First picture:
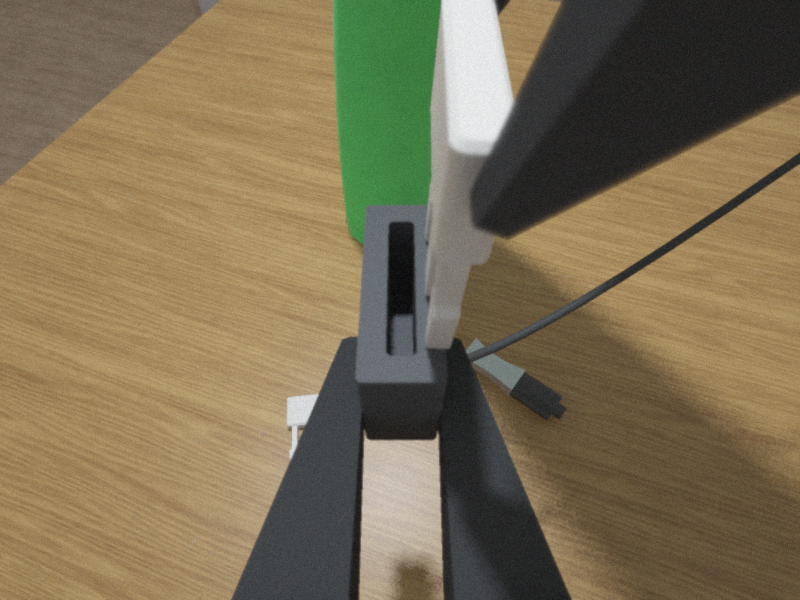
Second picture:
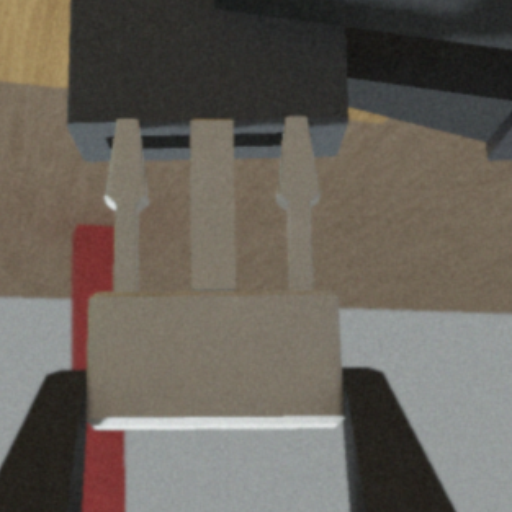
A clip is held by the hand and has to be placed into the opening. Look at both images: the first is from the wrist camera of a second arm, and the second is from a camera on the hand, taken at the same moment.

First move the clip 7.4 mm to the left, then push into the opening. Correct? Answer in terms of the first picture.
Not yet. Tilt the clip's back end 2 deg to the left, pivoting on its leading end. Then make that move, and push it straight in.
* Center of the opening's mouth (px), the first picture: (401, 281)
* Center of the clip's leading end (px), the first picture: (436, 284)
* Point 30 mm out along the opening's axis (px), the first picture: (401, 168)
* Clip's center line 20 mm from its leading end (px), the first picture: (448, 216)
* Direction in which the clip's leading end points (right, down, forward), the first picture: [-0.04, 0.58, 0.81]
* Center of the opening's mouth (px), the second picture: (208, 141)
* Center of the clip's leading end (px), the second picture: (211, 124)
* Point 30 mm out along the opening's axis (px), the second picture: (210, 311)
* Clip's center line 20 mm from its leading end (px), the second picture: (212, 240)
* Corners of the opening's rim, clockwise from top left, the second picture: (104, 136), (312, 131), (309, 145), (109, 149)
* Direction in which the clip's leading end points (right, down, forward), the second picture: [-0.01, -0.97, 0.23]
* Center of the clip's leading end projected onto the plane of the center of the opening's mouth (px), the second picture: (211, 123)
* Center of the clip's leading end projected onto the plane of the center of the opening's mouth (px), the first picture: (436, 284)

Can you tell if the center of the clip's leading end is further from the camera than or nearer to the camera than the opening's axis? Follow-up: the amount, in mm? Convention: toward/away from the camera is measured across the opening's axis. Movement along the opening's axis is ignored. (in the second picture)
7.4 mm nearer
